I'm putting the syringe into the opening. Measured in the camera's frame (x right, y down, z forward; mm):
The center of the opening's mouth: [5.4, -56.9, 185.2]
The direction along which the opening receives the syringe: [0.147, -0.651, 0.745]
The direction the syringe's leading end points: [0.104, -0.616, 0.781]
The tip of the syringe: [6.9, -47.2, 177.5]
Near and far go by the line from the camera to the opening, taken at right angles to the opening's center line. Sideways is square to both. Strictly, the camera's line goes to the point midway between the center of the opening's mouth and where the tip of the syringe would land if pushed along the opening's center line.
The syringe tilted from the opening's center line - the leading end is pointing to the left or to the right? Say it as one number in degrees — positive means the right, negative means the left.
-2
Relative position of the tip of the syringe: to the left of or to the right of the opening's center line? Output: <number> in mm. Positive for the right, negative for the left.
+3.7
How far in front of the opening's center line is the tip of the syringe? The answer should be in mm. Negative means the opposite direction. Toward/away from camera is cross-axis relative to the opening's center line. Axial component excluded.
-1.4
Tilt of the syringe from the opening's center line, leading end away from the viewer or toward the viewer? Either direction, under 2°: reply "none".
Away
